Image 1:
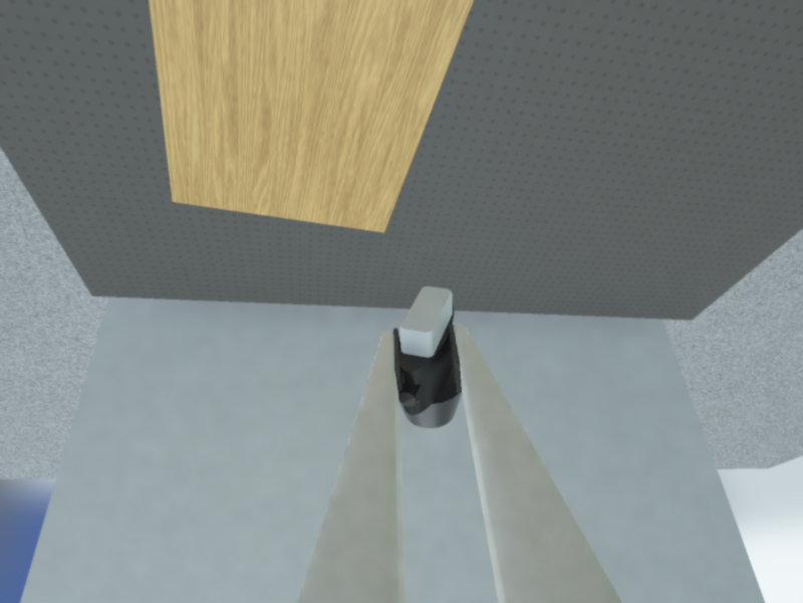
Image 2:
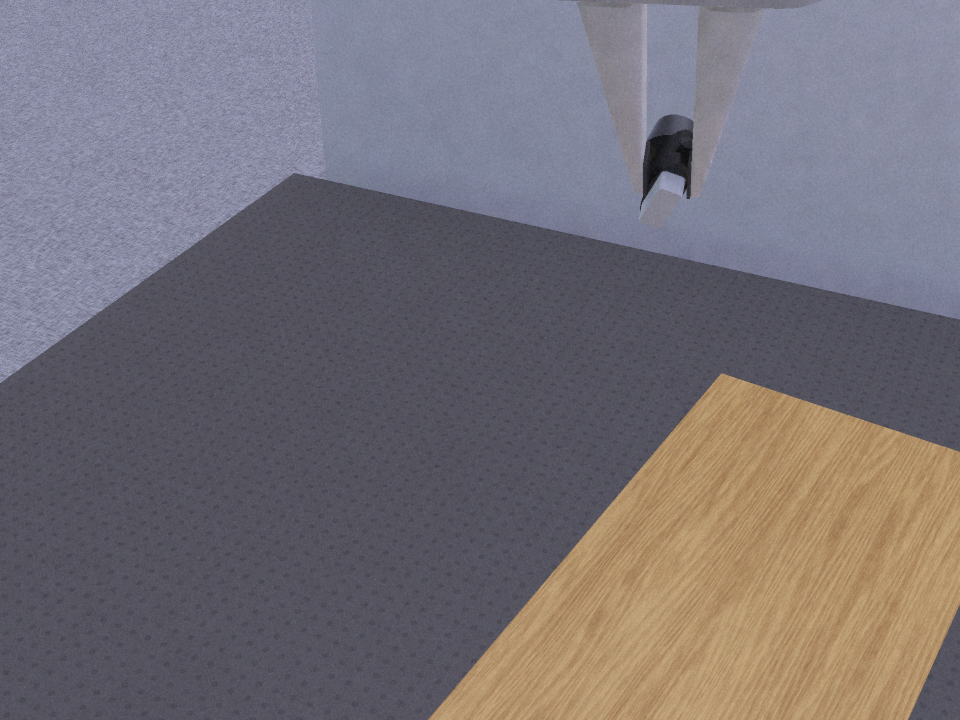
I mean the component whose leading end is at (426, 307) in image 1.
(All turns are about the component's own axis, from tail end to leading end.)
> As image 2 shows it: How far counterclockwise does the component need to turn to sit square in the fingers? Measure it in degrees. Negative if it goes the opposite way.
+21

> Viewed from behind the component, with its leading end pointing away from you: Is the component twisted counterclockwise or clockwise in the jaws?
counterclockwise

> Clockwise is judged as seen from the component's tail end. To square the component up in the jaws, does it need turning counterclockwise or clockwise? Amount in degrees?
21° clockwise
